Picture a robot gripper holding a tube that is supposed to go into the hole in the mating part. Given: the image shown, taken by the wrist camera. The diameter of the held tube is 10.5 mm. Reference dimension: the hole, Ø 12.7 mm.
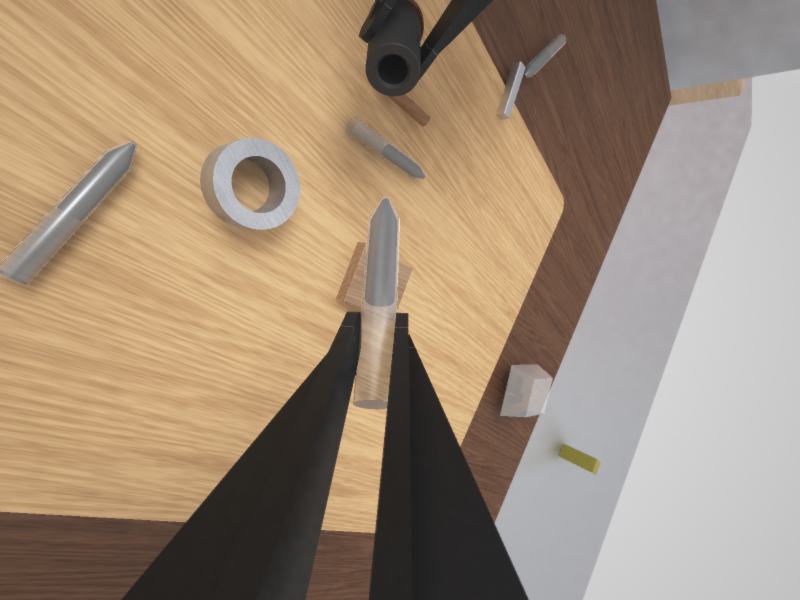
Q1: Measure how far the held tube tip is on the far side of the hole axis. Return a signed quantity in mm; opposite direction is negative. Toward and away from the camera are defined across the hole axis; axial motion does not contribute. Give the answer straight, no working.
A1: 2
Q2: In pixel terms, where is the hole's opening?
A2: (392, 71)
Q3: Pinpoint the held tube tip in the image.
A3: (385, 198)
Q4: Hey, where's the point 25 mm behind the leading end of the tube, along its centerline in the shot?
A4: (382, 259)
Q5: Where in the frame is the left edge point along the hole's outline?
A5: (377, 70)
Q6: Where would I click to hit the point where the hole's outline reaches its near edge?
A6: (393, 56)
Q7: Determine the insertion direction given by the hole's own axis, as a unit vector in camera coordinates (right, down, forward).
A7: [0.02, -0.88, 0.47]
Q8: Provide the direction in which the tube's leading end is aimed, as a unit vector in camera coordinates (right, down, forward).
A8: [0.02, -0.88, 0.47]
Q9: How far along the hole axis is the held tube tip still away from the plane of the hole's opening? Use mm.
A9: 68 mm
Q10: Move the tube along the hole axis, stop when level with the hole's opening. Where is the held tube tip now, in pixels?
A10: (392, 77)
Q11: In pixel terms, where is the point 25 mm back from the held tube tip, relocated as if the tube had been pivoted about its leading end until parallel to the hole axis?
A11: (382, 259)
